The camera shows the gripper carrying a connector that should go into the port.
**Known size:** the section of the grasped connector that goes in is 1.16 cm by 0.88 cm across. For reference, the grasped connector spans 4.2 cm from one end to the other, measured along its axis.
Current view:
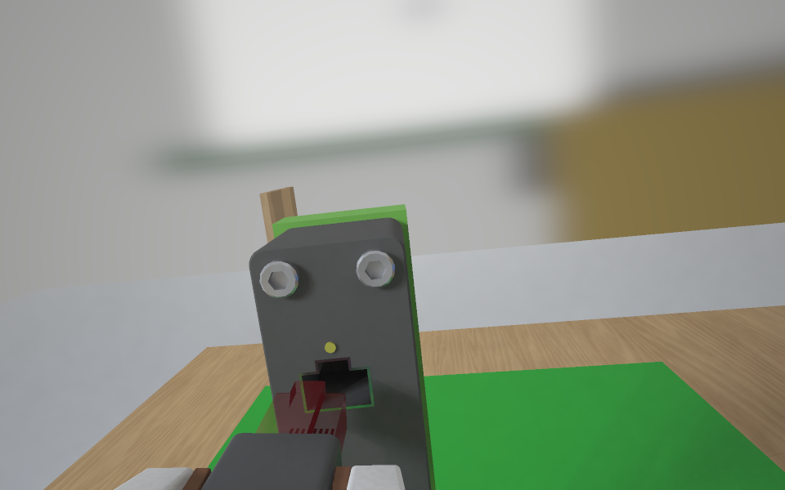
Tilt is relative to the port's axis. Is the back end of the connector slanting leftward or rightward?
It slants leftward.
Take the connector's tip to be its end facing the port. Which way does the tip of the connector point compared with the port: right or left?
Right
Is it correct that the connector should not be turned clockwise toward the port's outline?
Yes
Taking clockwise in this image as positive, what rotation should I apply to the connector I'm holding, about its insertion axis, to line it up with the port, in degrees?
-6°
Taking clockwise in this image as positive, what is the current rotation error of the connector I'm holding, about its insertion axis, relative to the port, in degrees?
+6°
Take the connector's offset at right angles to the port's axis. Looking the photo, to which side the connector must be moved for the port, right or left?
Right
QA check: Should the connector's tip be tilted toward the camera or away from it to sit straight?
The tip should be tilted 2° away from the camera.
